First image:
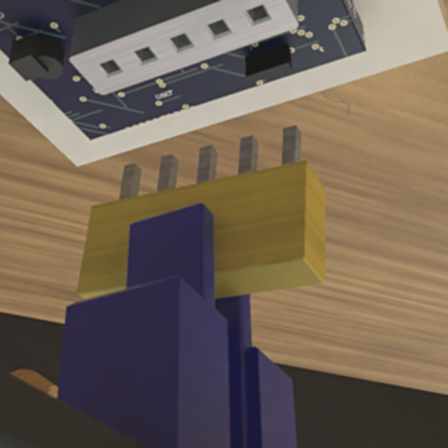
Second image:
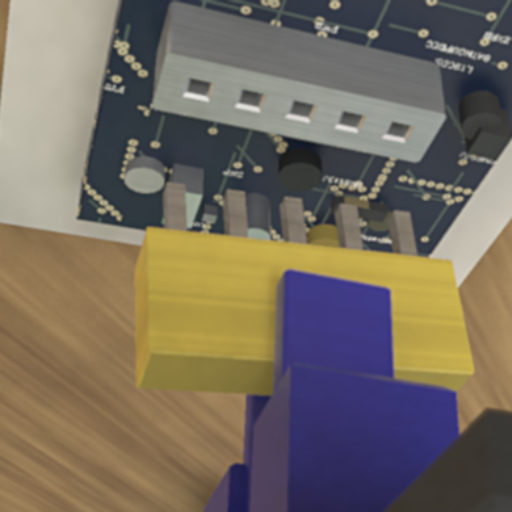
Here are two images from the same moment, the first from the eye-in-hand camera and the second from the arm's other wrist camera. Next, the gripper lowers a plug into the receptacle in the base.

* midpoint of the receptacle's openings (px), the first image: (180, 43)
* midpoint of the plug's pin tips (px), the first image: (208, 149)
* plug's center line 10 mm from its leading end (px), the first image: (204, 197)
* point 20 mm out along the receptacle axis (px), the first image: (176, 124)
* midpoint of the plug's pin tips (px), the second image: (290, 203)
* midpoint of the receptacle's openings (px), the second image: (301, 111)
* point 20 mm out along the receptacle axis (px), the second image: (303, 214)
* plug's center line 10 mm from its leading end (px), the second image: (297, 263)
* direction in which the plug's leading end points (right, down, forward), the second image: [-0.12, -0.85, 0.52]
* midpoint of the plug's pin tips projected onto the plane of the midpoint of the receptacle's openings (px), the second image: (289, 81)
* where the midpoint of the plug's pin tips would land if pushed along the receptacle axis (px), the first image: (210, 56)

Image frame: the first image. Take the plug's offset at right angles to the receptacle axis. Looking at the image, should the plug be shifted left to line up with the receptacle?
Yes

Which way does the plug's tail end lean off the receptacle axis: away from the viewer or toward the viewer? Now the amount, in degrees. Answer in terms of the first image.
3 degrees away

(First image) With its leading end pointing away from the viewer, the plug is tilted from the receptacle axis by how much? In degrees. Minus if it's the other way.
-3

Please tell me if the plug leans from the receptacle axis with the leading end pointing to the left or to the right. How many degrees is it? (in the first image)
3 degrees right

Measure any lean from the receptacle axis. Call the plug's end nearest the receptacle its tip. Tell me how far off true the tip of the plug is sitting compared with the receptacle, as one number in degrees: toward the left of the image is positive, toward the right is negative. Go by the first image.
-3°

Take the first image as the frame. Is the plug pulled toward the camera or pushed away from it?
pushed

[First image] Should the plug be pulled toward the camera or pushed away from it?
pulled
